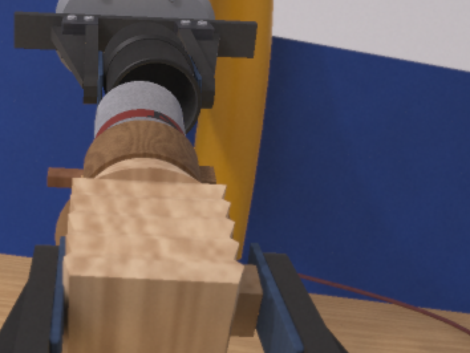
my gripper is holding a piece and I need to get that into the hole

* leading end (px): (138, 117)
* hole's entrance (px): (154, 103)
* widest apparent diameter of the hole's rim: 83 px
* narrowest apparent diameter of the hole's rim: 78 px
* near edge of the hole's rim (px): (146, 64)
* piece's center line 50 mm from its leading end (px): (143, 225)
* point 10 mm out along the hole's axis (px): (157, 113)
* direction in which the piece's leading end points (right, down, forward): [0.02, -0.53, 0.85]
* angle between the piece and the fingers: 11°
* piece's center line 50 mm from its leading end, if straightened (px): (151, 188)
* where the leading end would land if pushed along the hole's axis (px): (135, 96)

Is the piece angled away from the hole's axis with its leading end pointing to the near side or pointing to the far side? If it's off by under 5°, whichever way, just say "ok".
near side

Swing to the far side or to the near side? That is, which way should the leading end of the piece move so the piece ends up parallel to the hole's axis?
far side

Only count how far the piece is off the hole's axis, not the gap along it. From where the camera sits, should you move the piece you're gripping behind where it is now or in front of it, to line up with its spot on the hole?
Behind

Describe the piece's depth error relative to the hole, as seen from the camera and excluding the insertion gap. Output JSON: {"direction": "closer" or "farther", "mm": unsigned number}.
{"direction": "closer", "mm": 3.9}

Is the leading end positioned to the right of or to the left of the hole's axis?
left

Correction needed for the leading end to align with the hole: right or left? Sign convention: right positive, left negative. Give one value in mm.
+5.7

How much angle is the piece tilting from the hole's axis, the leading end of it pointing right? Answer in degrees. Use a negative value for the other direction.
+4

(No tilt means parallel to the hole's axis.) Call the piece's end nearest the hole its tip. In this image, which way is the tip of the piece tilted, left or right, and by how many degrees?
Right, 4 degrees
